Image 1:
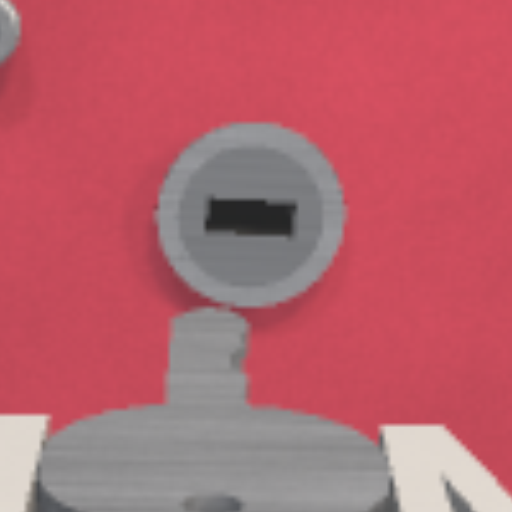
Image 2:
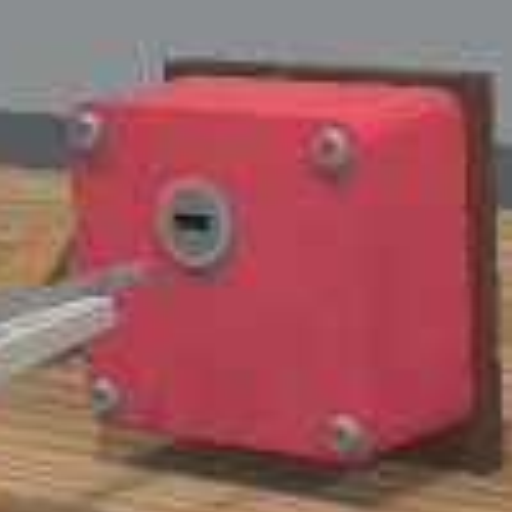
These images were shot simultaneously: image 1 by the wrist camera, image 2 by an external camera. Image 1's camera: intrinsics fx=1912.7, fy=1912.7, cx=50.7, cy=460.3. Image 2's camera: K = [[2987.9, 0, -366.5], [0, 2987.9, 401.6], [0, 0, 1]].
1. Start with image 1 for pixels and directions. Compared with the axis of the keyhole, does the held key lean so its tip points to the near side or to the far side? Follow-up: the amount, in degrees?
0°
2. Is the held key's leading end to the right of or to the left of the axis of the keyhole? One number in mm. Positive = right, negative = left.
-3.5
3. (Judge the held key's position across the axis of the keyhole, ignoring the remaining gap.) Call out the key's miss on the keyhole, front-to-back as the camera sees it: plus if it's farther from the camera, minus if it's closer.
+6.7 mm
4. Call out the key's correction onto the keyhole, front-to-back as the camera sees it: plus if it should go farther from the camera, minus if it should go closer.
-6.7 mm
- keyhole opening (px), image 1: [250, 217]
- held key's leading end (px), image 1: [214, 321]
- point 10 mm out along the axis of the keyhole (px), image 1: [252, 246]
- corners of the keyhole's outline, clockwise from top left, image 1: [207, 197], [296, 202], [293, 237], [205, 232]
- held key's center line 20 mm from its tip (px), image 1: [213, 398]
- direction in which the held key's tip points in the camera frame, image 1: [0.08, -0.37, 0.93]
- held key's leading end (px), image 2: [148, 268]
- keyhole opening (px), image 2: [192, 222]
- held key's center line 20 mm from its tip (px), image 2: [77, 290]
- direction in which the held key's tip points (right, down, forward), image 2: [0.75, -0.23, 0.61]
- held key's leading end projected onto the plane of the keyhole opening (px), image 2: [182, 257]
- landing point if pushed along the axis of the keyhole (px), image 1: [214, 289]
